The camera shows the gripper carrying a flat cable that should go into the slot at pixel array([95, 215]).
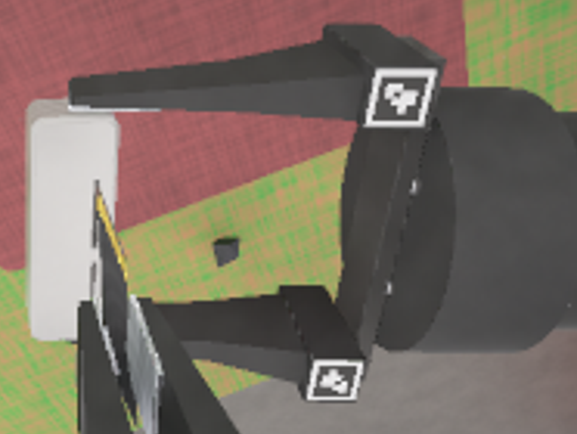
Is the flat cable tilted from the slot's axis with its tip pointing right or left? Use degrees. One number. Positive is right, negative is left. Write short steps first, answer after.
Tip at [111, 222]
50 mm back along its center line: [120, 371]
If it were straight, that would be at [156, 345]
The difference has a component of 42.8 px left
At about 5.19 px/mm, that's 42.8 / 5.19 = 8.2 mm
Its tail end leans asin(8.2 / 50) = 9° that way, so its tip points right
Answer: 9

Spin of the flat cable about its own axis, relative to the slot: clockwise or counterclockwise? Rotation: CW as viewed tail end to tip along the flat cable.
counterclockwise

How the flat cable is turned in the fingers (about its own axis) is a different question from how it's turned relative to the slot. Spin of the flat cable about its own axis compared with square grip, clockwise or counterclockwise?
counterclockwise

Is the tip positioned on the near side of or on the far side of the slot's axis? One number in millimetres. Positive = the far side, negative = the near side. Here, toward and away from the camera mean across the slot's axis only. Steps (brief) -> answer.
Tip at [111, 222], slot at [95, 215]
Gap along the axis ≈ 28.0 mm
Pushed straight in, it lands at [93, 174]
Its miss has a component of 40.2 px to the near side
Scale that way ≈ 3.15 px/mm
Offset = 40.2 / 3.15 = 12.8 mm
Answer: -12.8

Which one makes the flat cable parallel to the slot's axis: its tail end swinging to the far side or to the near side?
near side

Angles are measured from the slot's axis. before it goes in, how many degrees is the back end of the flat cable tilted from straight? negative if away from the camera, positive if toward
-5°
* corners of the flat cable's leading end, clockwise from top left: [96, 188], [99, 187], [124, 253], [121, 254]
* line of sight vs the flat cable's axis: 36°
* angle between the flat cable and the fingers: 11°
